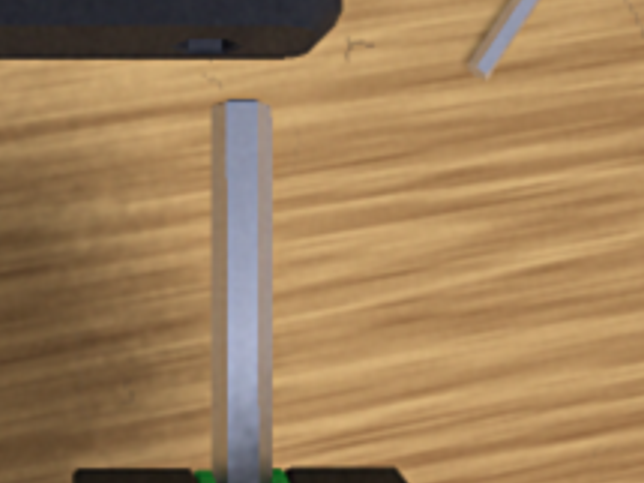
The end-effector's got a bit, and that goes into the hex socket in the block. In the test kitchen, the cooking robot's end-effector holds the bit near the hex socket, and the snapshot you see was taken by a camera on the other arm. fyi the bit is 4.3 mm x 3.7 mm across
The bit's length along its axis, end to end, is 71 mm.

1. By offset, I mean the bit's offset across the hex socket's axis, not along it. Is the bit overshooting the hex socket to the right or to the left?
right
